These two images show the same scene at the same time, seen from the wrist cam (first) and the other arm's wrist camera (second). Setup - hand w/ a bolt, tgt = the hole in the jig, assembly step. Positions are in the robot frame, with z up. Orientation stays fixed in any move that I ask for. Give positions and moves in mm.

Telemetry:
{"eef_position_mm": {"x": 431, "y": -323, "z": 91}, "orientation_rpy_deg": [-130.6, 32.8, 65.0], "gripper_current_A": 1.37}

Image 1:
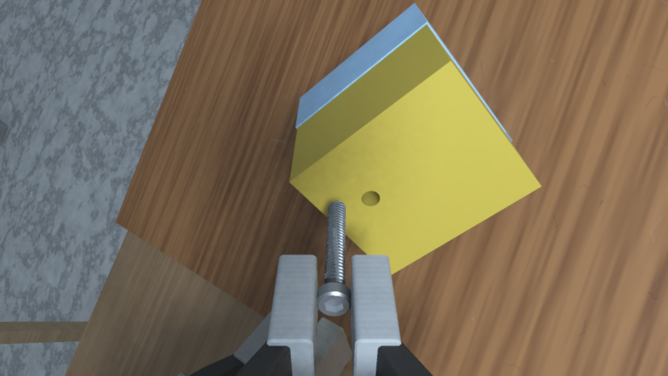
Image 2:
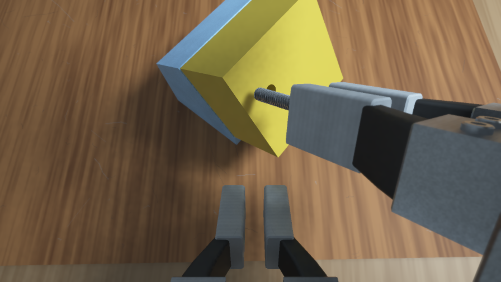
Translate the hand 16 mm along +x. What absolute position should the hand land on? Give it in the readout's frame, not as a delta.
{"x": 447, "y": -323, "z": 91}
